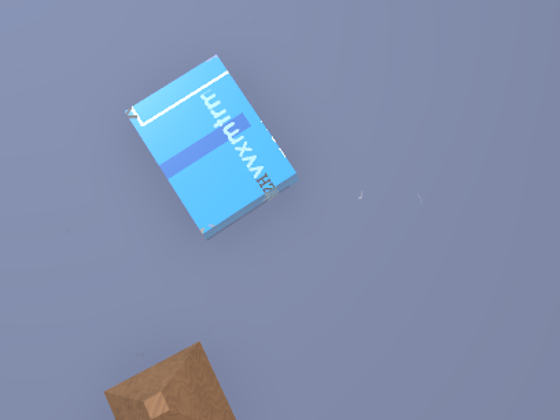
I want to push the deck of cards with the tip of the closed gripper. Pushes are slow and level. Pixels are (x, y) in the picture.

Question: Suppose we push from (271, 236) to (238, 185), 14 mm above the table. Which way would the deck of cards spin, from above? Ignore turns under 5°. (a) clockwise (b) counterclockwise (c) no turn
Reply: c
